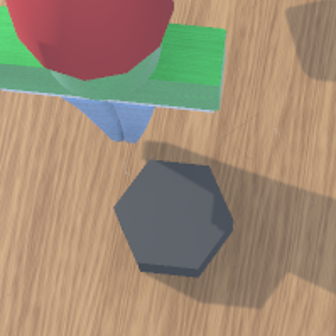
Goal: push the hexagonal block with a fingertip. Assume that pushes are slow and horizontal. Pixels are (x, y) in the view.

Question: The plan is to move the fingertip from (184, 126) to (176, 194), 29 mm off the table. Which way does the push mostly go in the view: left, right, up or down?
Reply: down

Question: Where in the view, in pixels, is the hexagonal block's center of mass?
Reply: (174, 219)

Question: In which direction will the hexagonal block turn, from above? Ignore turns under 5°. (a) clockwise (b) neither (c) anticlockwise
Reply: b
